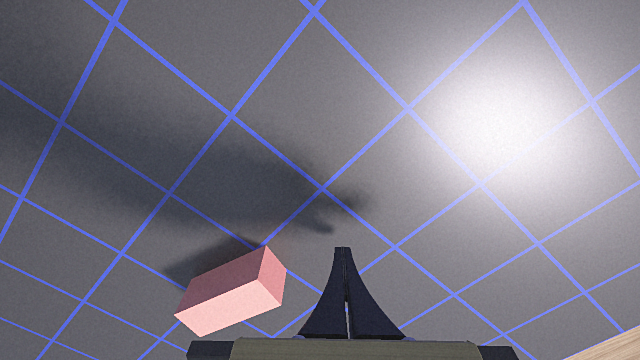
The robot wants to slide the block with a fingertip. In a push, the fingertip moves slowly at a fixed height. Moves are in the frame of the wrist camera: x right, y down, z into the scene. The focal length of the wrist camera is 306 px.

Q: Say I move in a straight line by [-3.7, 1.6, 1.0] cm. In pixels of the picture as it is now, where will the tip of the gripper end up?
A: [270, 276]

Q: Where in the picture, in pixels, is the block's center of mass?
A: [233, 291]

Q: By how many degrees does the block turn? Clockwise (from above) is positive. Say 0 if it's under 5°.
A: 0
